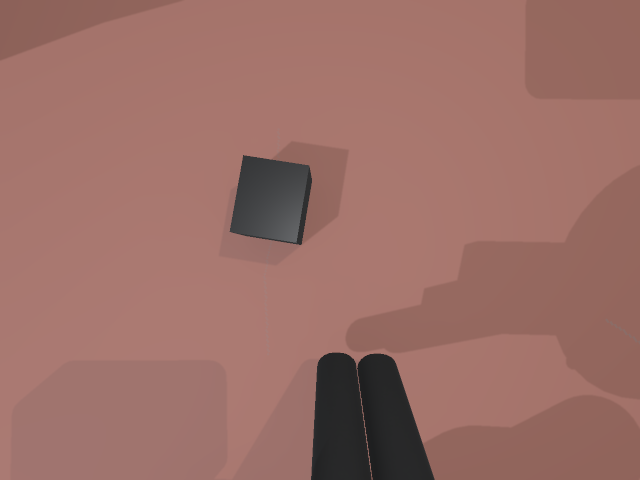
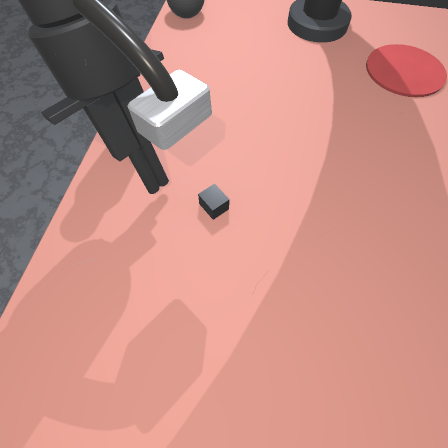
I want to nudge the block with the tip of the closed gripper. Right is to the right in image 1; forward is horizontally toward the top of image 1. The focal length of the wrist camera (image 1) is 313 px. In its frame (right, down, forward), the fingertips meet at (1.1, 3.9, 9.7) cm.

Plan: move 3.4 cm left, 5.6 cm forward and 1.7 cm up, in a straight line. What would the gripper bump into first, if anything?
Nothing

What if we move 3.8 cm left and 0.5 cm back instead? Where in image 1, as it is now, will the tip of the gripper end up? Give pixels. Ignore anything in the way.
(234, 380)

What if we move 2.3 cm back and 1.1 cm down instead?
(353, 422)

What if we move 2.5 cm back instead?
(357, 447)
